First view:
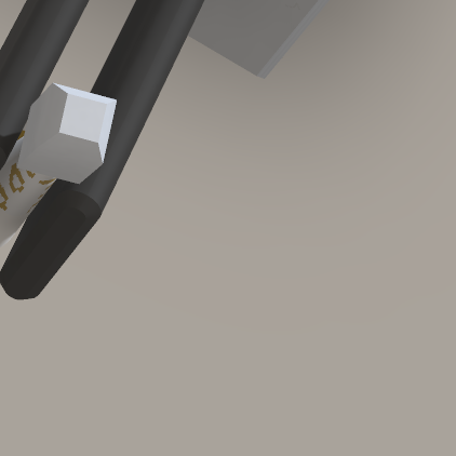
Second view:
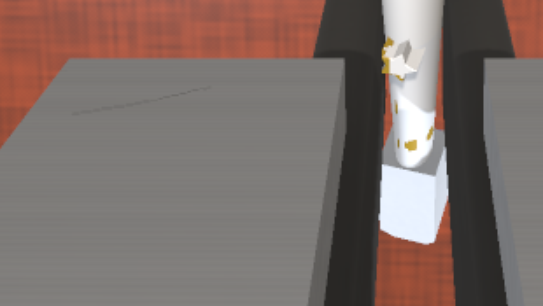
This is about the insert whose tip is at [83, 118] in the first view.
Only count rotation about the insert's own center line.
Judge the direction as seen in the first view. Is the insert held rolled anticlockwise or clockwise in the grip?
anticlockwise
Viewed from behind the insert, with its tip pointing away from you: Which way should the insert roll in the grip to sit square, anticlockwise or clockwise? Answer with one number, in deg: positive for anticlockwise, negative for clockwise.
16
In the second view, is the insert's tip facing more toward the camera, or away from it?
away
